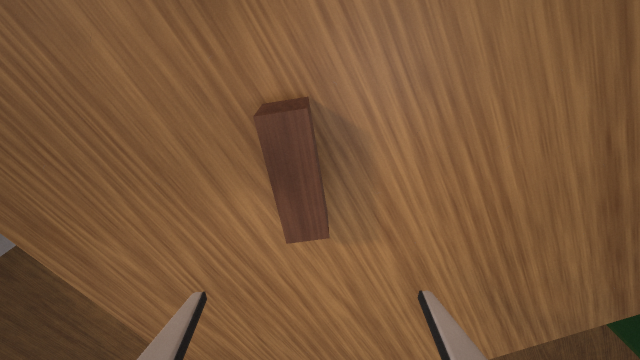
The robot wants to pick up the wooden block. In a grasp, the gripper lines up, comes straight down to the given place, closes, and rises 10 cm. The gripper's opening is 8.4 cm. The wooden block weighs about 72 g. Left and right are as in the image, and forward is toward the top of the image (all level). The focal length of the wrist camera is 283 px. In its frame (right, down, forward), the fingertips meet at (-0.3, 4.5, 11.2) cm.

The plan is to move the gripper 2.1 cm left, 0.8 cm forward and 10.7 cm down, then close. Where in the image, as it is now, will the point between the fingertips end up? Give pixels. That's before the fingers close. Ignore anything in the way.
(284, 164)

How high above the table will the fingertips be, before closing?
2.1 cm

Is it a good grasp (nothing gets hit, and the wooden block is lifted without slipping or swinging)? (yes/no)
yes
